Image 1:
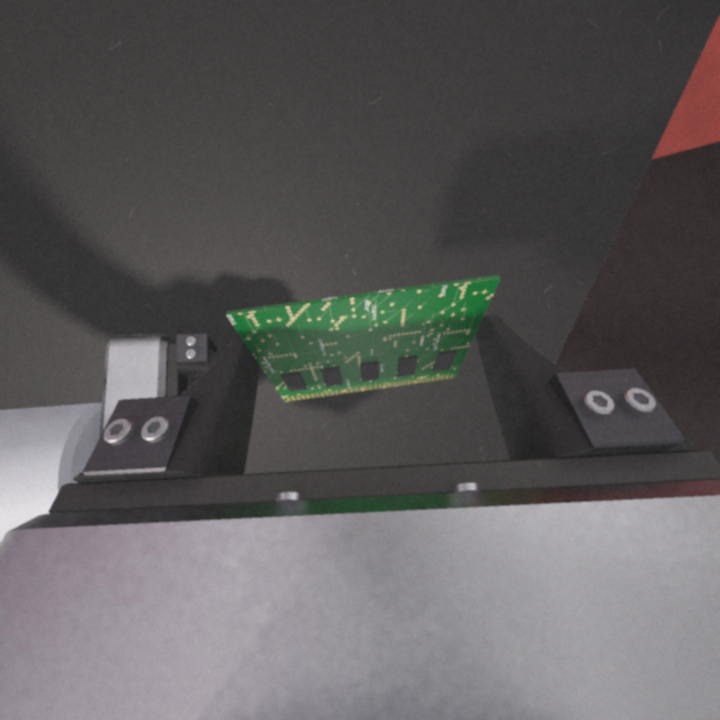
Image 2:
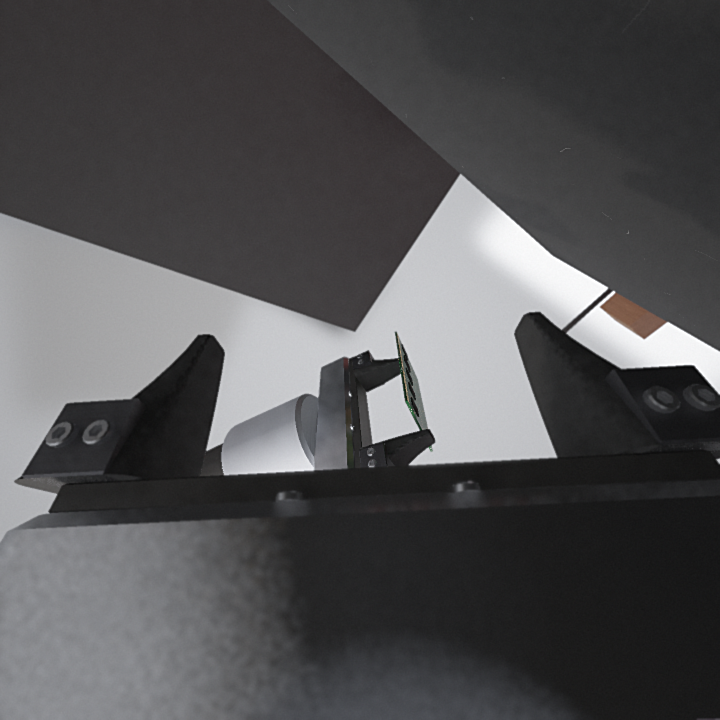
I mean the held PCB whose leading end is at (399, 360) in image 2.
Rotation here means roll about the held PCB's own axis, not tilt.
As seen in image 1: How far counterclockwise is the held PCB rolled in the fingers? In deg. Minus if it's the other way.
5.0
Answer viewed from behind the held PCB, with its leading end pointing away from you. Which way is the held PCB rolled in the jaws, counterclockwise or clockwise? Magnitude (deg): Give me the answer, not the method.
5.0° counterclockwise
